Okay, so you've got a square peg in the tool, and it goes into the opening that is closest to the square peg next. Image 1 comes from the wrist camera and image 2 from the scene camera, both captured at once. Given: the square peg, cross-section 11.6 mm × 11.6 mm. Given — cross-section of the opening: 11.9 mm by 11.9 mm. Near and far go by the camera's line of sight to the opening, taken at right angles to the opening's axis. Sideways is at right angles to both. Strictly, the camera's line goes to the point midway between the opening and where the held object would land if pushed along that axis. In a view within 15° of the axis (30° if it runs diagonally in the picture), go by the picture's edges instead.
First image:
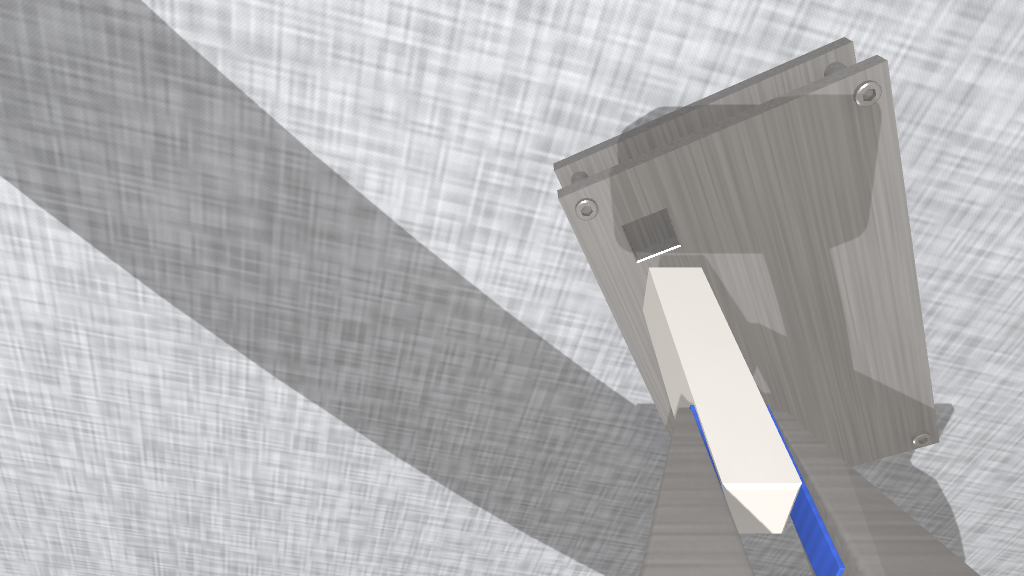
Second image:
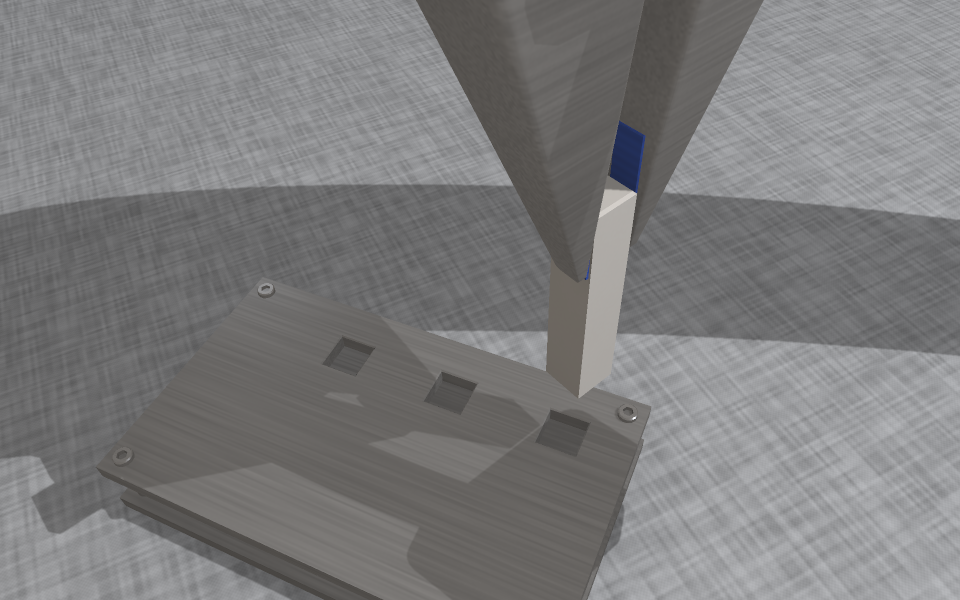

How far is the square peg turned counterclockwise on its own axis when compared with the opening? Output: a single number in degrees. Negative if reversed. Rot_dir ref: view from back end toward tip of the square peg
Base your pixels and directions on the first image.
-25

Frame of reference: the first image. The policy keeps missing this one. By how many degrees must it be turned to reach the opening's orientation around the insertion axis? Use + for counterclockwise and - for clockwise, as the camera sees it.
25°

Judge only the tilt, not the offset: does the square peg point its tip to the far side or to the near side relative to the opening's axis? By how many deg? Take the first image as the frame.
0°

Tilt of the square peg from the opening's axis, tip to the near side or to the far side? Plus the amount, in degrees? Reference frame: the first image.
0°

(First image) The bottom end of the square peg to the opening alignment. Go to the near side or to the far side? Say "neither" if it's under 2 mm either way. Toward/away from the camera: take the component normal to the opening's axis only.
Far side

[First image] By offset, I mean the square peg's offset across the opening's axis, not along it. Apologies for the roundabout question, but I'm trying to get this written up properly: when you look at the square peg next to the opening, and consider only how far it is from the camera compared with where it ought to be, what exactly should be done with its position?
Move it farther from the camera

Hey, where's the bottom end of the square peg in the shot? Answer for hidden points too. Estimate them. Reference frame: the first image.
[670, 287]

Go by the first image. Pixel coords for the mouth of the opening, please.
[651, 236]

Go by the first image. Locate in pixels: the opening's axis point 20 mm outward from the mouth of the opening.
[666, 276]

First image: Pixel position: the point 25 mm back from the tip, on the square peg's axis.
[697, 358]

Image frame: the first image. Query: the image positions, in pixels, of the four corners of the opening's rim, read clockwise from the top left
[622, 226], [666, 209], [679, 245], [637, 261]

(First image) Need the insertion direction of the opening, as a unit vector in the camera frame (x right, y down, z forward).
[0.00, -0.56, 0.83]

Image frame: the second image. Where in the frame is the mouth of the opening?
[562, 431]

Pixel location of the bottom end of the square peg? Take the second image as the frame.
[578, 374]

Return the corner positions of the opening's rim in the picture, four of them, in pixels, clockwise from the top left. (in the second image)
[550, 408], [589, 422], [575, 455], [535, 441]

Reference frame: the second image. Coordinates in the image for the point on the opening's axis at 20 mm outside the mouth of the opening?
[565, 390]

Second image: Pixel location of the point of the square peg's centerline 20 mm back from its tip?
[582, 323]

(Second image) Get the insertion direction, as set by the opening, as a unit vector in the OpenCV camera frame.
[0.04, 0.67, 0.74]

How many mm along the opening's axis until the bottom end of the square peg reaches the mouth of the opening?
29 mm

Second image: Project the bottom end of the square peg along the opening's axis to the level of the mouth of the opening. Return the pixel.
[572, 435]

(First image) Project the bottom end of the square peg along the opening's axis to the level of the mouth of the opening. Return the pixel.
[648, 227]
